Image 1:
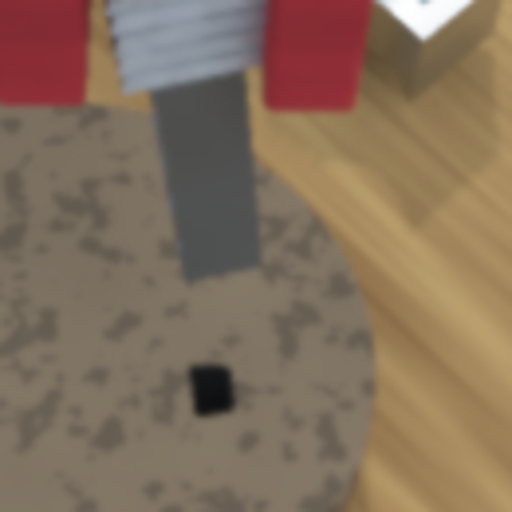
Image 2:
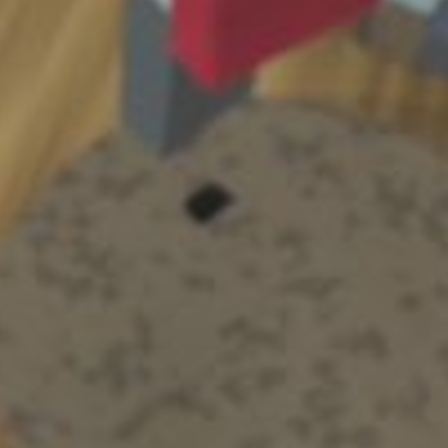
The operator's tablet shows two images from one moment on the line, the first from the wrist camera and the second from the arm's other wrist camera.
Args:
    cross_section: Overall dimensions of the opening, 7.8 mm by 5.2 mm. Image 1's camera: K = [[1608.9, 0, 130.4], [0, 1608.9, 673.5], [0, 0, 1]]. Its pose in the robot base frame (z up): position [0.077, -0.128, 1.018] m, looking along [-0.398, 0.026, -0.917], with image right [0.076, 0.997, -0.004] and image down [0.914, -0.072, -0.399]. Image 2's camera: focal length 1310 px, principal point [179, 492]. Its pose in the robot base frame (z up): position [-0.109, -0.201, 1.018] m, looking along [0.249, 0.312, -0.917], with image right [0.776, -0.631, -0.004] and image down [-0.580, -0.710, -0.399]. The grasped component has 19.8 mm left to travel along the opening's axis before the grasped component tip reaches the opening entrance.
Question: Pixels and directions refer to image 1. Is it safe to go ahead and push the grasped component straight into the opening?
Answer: Not yet. Swing the grasped component's rear end 7° to the right, pivoting on its lower end. Turn it 4° clockwise, as seen from its rear end. Move the grasped component 0.8 mm to the right and 4.9 mm nearer to the camera. Then guide it straight in.
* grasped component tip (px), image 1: [215, 251]
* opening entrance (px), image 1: [212, 389]
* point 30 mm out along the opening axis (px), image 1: [224, 227]
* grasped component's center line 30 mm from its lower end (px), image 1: [189, 50]
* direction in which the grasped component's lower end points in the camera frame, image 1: [0.13, 0.39, 0.91]
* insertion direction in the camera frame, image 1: [0.00, 0.40, 0.92]
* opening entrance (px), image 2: [207, 202]
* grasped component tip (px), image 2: [182, 134]
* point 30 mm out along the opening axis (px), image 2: [211, 63]
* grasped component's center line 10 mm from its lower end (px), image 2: [188, 90]
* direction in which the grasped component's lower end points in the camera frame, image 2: [-0.08, 0.31, 0.95]
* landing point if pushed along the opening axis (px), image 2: [182, 220]
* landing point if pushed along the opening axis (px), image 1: [208, 355]
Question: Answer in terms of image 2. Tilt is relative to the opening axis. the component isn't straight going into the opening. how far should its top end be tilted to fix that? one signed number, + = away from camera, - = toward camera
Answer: +5°
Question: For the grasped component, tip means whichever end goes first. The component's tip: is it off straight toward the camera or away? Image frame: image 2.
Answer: Away, by 5°.
